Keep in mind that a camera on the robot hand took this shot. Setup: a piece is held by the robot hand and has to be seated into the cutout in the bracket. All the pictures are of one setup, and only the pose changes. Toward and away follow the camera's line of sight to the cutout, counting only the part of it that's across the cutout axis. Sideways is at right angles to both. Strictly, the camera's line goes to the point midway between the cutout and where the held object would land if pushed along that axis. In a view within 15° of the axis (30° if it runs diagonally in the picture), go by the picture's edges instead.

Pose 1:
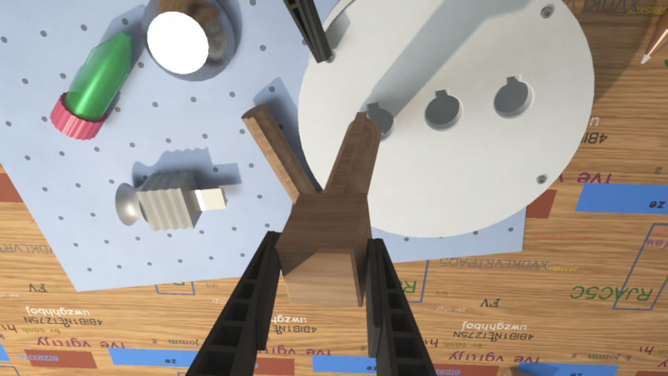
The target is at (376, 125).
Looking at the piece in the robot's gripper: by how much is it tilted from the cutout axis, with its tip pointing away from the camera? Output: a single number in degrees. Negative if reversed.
-1.5
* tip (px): (364, 133)
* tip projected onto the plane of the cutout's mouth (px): (363, 125)
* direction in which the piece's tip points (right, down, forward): [0.19, -0.55, 0.81]

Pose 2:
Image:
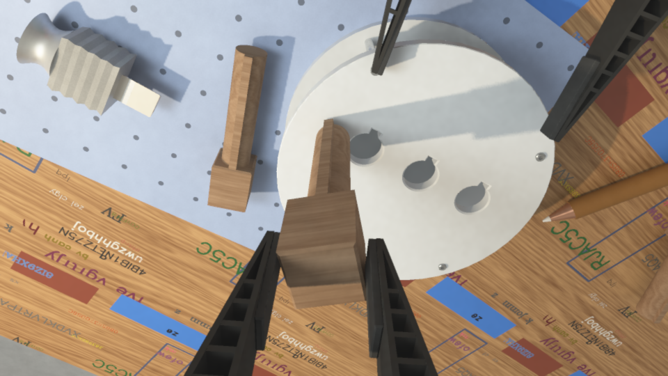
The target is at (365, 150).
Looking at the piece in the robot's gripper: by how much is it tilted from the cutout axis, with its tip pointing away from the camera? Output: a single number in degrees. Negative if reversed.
2.5
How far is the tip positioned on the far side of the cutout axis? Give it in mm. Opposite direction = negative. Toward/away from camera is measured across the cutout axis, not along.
-8.0
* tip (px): (332, 140)
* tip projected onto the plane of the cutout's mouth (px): (332, 138)
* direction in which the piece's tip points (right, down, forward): [0.03, -0.51, 0.86]

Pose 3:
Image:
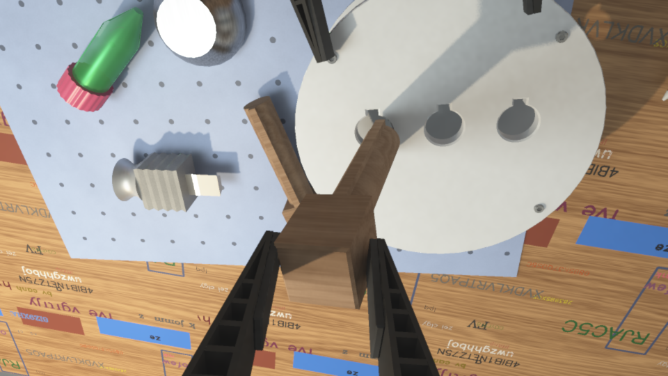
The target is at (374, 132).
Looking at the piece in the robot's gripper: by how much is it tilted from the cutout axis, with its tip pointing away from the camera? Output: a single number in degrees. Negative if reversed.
-0.9
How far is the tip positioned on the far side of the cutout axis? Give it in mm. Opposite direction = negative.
2.2
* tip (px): (382, 141)
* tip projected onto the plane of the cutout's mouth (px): (382, 137)
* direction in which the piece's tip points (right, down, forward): [0.29, -0.50, 0.81]

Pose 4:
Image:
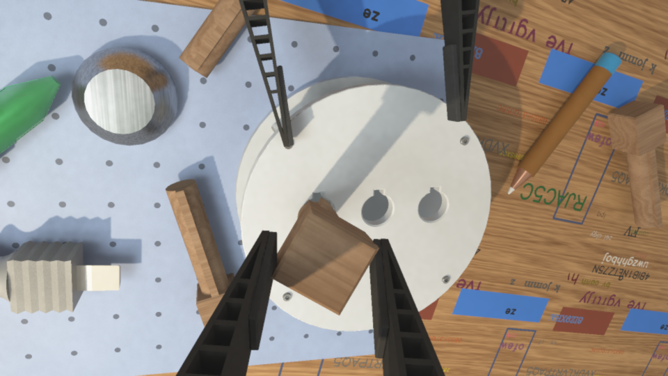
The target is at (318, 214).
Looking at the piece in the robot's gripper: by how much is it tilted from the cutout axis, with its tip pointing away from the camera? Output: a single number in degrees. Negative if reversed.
17.8
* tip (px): (313, 217)
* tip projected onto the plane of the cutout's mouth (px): (312, 215)
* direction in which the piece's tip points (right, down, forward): [-0.08, -0.07, 0.99]
